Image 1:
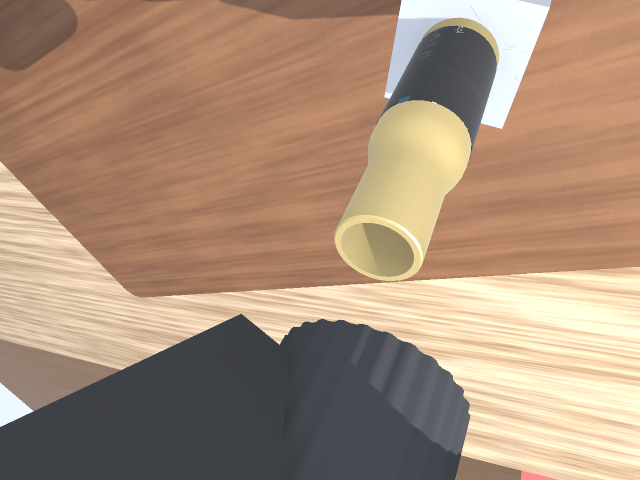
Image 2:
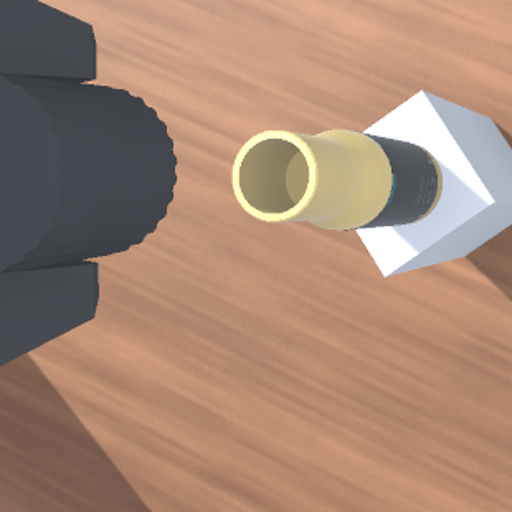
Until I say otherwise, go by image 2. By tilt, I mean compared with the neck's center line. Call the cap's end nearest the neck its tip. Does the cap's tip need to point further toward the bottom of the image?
Yes

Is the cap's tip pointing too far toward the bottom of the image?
No

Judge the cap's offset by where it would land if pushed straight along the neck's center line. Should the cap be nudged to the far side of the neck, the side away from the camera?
No

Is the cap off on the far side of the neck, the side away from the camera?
Yes

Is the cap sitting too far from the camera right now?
Yes
